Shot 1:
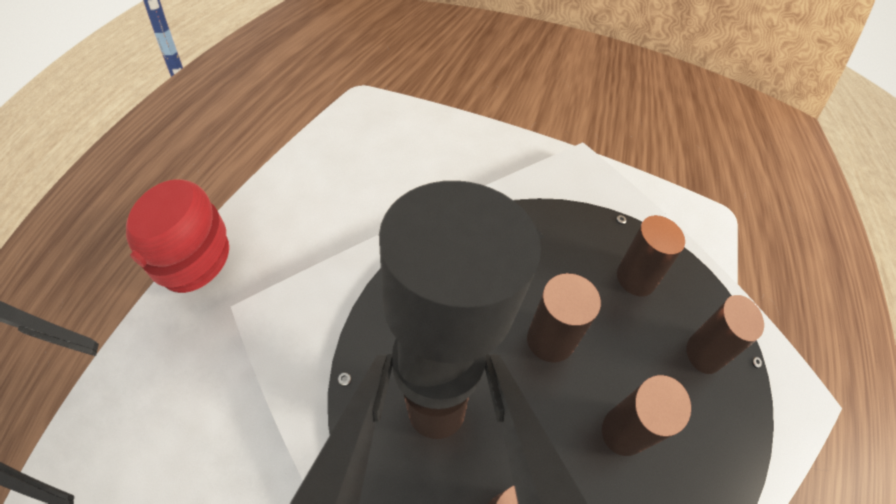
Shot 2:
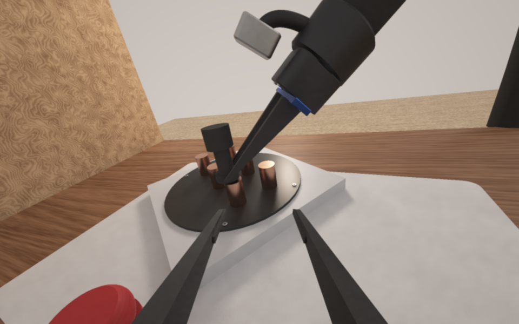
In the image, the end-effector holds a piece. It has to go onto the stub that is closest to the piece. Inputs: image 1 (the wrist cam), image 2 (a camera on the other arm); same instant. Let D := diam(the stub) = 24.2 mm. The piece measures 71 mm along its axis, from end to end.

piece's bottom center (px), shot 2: x=228, y=178
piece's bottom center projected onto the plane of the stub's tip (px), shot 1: x=437, y=370
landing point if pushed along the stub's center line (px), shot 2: x=228, y=180
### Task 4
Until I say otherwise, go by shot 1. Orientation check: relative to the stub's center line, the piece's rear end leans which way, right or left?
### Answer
right
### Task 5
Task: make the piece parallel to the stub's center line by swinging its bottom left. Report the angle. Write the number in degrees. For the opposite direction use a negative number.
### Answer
-4.2
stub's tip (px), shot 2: x=232, y=179
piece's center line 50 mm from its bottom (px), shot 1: x=451, y=290
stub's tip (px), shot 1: x=436, y=383
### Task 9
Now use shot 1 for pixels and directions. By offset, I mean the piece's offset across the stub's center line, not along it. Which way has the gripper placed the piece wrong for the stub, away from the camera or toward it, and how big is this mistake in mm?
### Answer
Away from the camera, 5.1 mm.
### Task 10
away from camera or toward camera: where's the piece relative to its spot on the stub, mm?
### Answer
away from camera, 5.1 mm
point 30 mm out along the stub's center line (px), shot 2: x=227, y=159
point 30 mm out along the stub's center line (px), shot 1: x=436, y=349
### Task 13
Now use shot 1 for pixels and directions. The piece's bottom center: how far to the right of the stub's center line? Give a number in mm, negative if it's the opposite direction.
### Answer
+0.3
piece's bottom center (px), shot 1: x=437, y=367
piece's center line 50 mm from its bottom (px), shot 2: x=219, y=142
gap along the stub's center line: 3.2 mm
